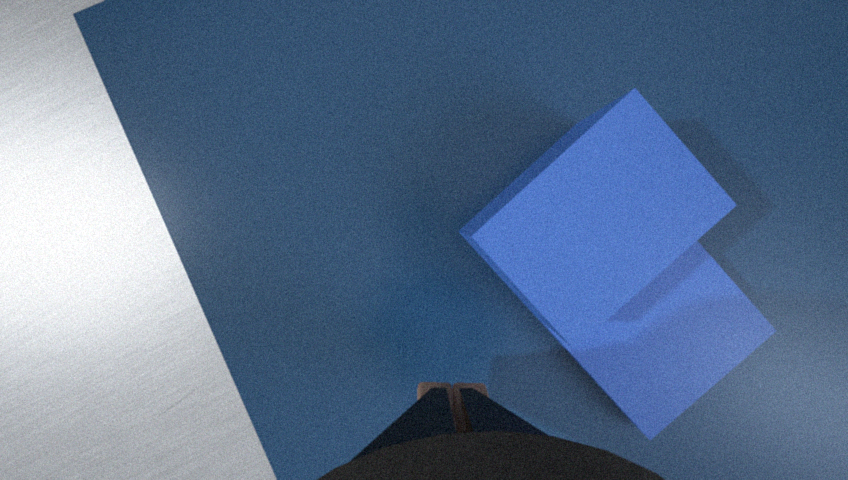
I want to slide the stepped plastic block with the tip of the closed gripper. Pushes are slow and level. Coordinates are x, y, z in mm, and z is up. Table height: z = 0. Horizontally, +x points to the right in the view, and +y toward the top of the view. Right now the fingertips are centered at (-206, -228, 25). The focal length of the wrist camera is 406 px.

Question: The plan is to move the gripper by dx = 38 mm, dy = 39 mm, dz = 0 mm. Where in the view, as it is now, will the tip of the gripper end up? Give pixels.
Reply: (572, 287)

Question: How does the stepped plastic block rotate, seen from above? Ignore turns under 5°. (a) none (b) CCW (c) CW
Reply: a

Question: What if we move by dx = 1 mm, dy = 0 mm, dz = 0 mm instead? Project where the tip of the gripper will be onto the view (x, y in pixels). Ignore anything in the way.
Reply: (454, 409)

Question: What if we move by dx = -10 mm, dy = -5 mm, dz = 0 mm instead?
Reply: (419, 425)

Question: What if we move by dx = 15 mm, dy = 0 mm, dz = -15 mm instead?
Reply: (490, 390)
